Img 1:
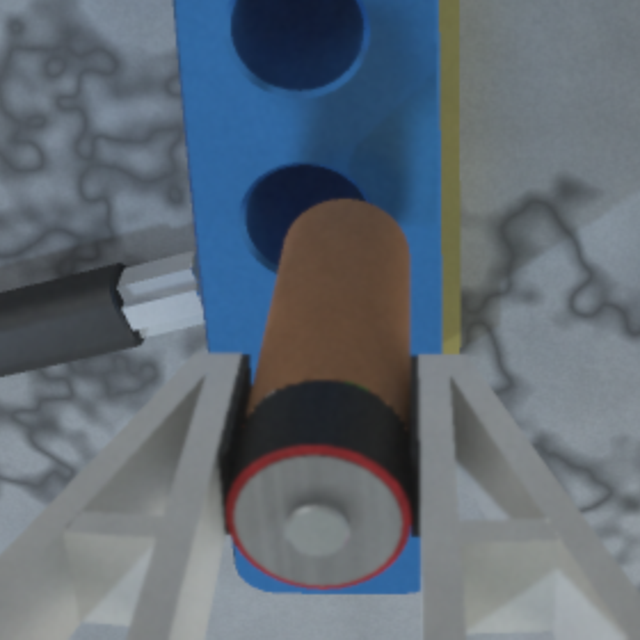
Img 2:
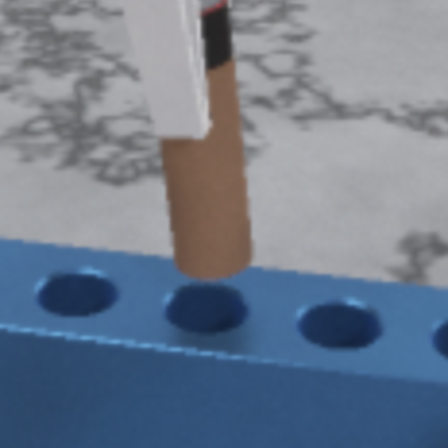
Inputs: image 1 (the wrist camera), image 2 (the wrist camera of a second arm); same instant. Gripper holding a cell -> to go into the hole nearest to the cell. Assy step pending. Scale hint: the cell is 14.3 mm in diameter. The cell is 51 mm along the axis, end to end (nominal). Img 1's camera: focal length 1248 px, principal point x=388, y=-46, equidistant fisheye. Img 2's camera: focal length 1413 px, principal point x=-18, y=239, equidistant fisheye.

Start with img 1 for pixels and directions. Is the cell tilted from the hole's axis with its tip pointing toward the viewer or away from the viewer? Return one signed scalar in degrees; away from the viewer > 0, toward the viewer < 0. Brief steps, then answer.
If it were straight, the cell would be seen about 31° from end-on
It's seen about 25° from end-on
Its rear end leans 31 - 25 = 6° toward the viewer, so its tip points away from the viewer
Final answer: +6
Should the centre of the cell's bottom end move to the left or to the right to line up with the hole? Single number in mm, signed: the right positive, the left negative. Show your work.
Tip at x=346, y=255, hole at x=307, y=223
Gap along the axis ≈ 7.0 mm
Pushed straight in, it lands at x=349, y=225
Its miss has a component of 41.9 px to the right
Scale that way ≈ 8.51 px/mm
Offset = 41.9 / 8.51 = 4.9 mm
Final answer: -4.9
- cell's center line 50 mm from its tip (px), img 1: x=317, y=523
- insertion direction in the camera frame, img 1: [0.02, -0.29, 0.96]
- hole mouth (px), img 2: x=206, y=307
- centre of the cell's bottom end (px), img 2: x=214, y=260
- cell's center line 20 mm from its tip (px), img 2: x=203, y=161
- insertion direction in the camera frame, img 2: [0.08, 0.85, 0.51]
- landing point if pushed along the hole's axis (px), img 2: x=213, y=293
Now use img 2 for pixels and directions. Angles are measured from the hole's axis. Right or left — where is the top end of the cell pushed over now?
It is pushed over to the left.
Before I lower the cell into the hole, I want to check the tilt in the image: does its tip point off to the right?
Yes
